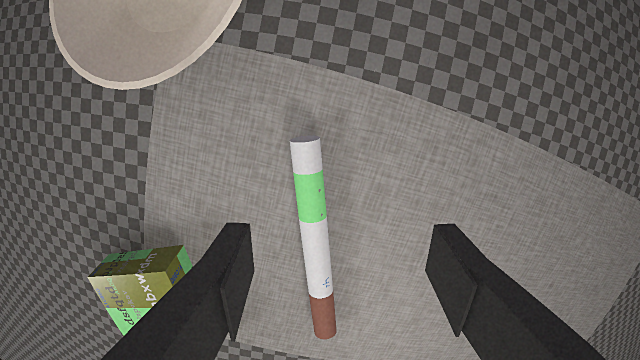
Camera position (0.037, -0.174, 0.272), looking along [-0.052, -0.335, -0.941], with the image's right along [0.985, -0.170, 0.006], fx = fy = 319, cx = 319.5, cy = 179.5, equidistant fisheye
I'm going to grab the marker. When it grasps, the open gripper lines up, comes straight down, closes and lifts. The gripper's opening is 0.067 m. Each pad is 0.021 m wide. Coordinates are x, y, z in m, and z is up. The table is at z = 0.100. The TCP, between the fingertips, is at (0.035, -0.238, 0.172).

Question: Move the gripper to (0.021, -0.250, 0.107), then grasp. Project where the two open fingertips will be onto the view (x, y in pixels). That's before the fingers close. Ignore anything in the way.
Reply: (254, 209) and (370, 211)

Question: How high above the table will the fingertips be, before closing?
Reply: 0.007 m

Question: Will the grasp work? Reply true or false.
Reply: true
